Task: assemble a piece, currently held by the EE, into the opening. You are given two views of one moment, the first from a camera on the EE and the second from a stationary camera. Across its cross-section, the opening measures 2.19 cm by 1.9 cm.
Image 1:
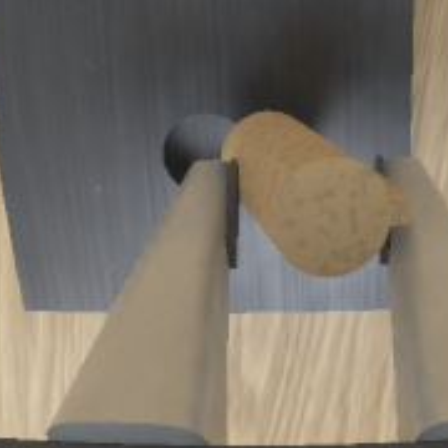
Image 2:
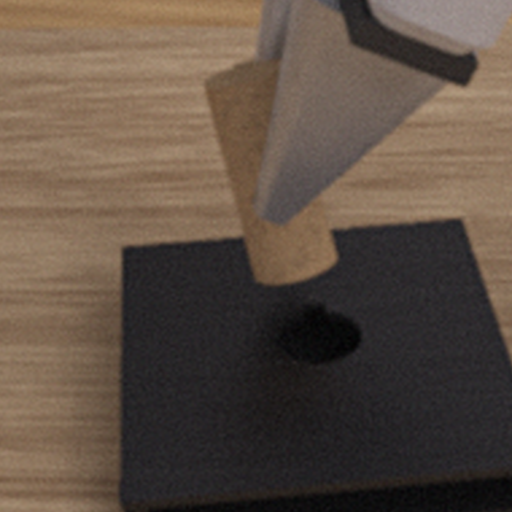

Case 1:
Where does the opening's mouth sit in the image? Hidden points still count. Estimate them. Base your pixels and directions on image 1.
(206, 155)
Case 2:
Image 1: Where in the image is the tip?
(267, 157)
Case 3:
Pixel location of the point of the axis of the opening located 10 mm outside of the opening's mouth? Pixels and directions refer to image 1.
(201, 175)
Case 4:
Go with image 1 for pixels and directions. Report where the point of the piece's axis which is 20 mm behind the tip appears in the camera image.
(292, 180)
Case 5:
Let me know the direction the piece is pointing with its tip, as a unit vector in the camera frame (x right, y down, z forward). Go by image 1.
[-0.27, -0.16, 0.95]
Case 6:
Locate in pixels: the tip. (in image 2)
(295, 266)
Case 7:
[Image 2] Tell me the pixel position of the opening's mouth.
(319, 336)
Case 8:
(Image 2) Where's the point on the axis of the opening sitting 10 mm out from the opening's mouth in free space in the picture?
(317, 298)
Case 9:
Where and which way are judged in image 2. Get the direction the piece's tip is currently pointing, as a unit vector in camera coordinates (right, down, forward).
[0.25, 0.94, 0.22]
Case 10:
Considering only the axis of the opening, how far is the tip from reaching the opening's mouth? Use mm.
10 mm
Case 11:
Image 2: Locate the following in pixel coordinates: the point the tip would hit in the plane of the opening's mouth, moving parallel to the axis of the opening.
(297, 302)
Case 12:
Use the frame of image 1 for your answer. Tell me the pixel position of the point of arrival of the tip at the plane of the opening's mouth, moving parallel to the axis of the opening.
(269, 139)
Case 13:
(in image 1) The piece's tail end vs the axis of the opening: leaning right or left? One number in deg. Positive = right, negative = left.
+12
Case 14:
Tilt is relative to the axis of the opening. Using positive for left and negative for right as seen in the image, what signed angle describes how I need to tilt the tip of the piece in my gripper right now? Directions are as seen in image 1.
-12°
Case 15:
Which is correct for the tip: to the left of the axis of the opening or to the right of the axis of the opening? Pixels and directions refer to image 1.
right
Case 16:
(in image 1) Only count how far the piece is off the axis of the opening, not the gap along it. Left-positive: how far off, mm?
-12 mm
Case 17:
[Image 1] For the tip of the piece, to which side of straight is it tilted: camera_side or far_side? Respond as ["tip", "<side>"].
["tip", "far_side"]
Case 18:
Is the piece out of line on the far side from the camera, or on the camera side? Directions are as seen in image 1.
On the camera side, 6 mm.
